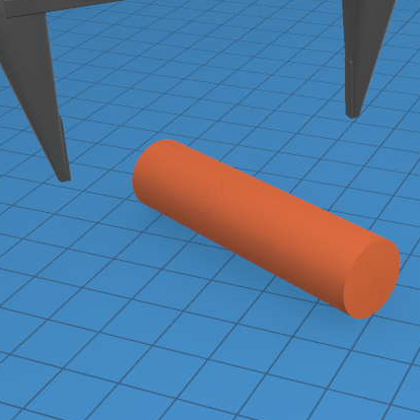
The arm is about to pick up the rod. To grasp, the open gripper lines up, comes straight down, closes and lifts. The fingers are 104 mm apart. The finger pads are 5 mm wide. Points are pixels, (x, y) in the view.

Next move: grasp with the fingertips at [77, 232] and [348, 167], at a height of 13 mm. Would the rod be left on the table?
No.
